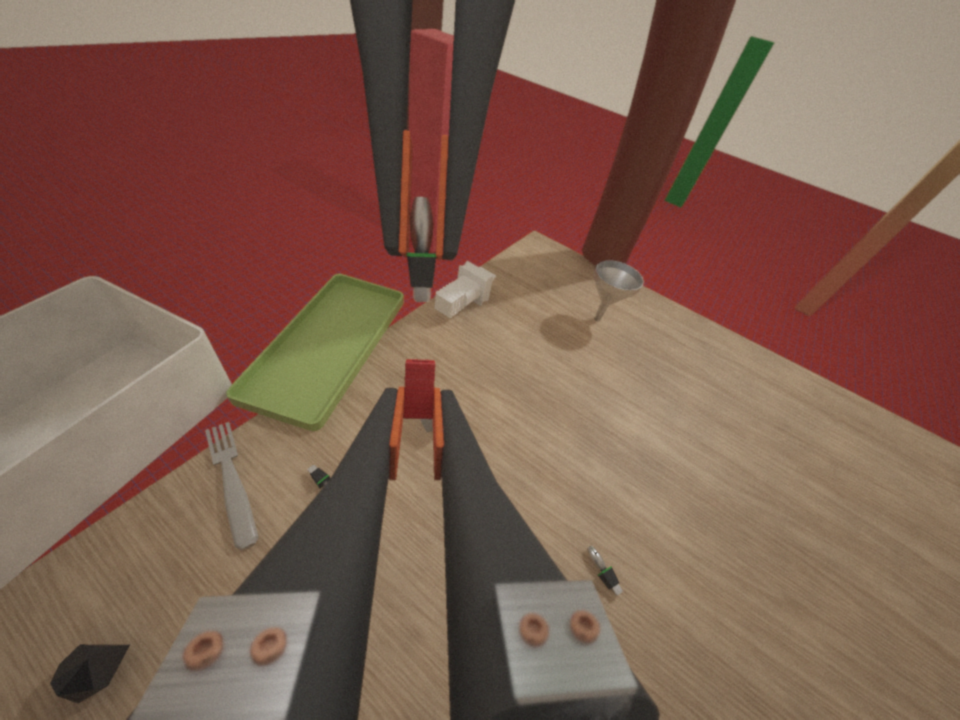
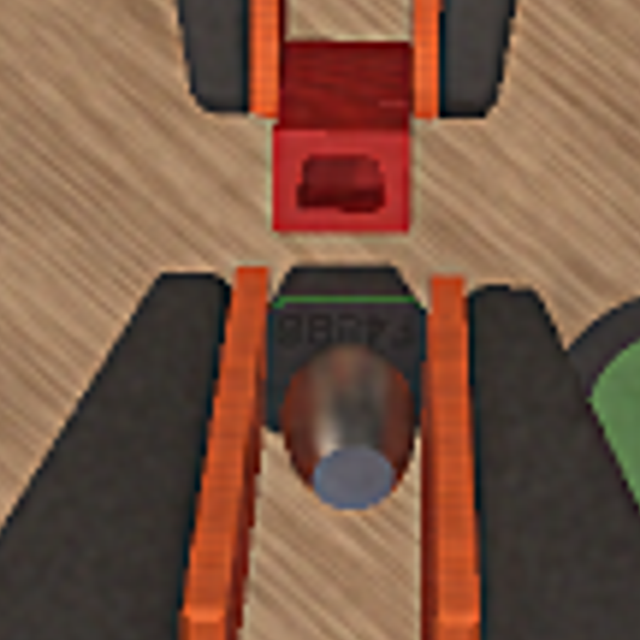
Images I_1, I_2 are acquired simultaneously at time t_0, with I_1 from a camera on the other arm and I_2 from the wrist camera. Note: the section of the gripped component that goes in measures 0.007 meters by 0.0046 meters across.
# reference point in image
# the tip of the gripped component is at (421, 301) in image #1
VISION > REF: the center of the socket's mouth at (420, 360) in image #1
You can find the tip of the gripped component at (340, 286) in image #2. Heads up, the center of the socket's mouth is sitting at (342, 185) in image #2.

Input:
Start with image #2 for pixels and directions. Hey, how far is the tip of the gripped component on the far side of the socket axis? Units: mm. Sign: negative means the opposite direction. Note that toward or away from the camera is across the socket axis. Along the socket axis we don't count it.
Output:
-2

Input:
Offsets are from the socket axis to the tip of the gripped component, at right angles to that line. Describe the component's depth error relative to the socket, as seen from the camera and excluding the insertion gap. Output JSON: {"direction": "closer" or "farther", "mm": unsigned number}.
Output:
{"direction": "closer", "mm": 2}

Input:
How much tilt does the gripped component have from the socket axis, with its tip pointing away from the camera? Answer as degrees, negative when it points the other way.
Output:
+9

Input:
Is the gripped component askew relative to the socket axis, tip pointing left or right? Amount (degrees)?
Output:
Left, 2 degrees

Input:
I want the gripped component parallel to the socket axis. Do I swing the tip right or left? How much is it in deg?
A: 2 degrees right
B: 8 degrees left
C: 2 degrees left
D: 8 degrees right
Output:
A

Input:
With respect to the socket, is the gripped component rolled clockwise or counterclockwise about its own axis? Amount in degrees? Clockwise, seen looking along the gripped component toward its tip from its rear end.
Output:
0 degrees
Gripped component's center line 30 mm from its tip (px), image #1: (421, 223)
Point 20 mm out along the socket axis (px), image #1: (422, 313)
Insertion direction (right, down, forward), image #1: [-0.07, 0.99, 0.14]
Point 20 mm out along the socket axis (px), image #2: (335, 284)
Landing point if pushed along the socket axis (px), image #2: (348, 161)
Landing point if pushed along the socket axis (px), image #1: (419, 361)
